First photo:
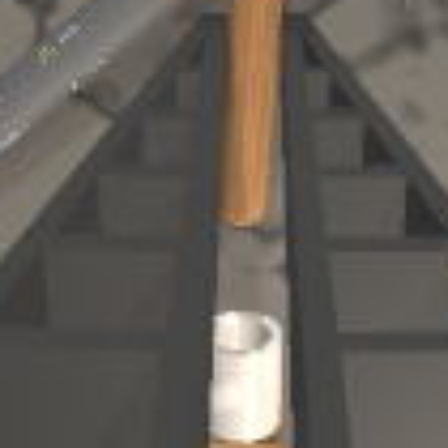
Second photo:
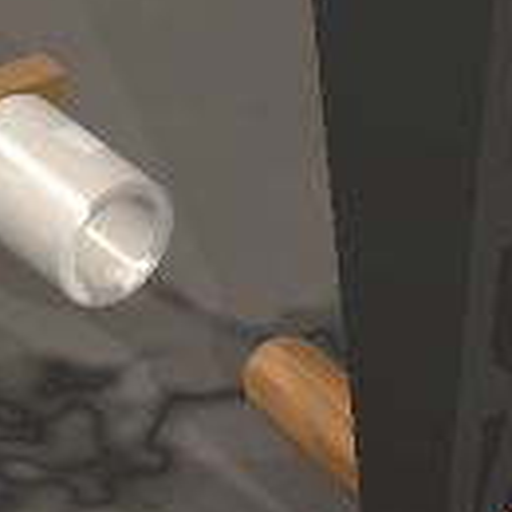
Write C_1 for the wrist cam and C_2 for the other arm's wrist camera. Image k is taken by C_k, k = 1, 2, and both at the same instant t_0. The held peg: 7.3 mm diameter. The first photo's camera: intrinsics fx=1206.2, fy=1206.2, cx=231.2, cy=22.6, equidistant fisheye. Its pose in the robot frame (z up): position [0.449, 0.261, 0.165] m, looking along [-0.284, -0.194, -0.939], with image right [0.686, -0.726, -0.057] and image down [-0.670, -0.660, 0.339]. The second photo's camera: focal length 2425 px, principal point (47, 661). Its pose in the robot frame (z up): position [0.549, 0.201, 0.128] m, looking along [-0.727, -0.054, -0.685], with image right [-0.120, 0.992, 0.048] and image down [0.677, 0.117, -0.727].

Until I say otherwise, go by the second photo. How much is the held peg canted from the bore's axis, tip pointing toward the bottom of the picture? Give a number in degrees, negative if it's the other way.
-3
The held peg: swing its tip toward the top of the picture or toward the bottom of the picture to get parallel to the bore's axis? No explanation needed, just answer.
down
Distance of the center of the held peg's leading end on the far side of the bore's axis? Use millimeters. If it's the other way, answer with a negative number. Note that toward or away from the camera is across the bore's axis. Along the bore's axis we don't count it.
0.1
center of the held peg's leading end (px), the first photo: (241, 223)
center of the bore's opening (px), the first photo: (241, 331)
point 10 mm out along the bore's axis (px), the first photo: (241, 278)
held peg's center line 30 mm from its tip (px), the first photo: (254, 34)
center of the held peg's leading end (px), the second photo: (261, 357)
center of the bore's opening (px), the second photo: (119, 246)
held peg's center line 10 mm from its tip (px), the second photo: (333, 421)
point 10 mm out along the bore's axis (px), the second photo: (189, 300)
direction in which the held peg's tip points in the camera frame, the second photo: [-0.55, -0.61, 0.58]
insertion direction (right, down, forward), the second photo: [-0.60, -0.57, 0.56]
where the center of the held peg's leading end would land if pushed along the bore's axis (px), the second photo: (119, 247)
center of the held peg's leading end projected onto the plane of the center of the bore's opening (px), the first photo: (241, 331)
